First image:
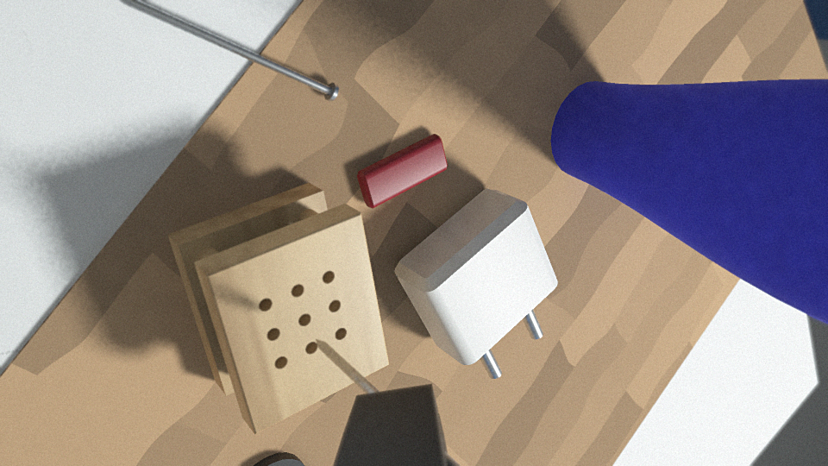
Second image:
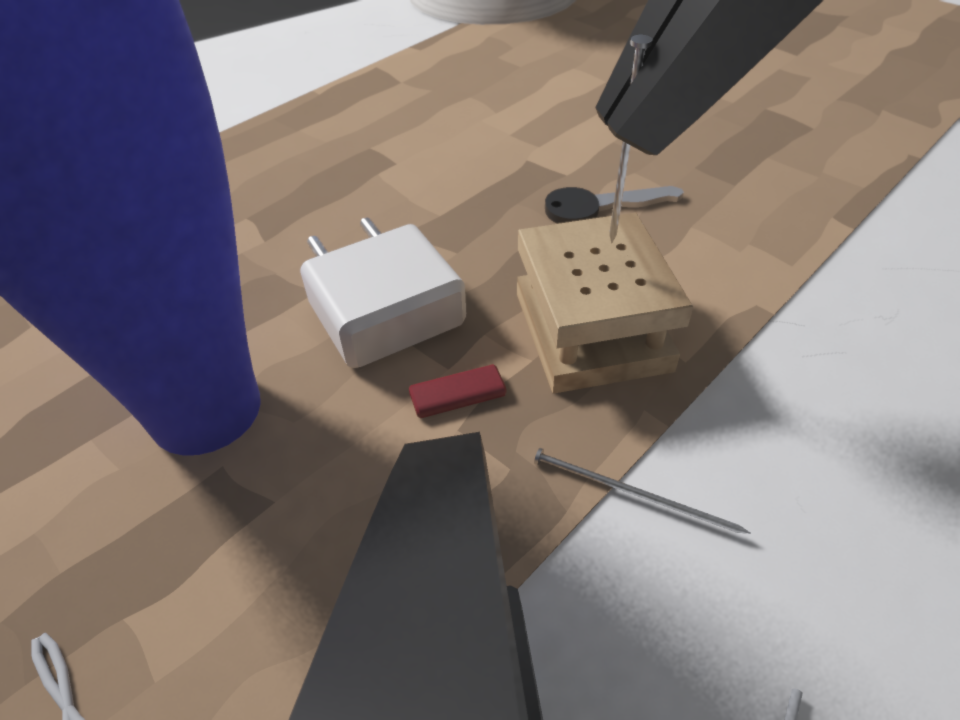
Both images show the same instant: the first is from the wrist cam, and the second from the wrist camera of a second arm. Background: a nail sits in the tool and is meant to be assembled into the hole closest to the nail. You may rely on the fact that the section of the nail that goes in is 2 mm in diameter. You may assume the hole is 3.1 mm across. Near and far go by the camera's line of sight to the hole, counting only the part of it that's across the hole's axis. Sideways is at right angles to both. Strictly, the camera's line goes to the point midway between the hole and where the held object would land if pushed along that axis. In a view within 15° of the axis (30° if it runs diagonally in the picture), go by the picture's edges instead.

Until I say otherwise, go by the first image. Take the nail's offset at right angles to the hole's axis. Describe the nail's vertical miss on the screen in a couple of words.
Too far down
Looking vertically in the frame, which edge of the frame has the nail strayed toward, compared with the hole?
The bottom edge
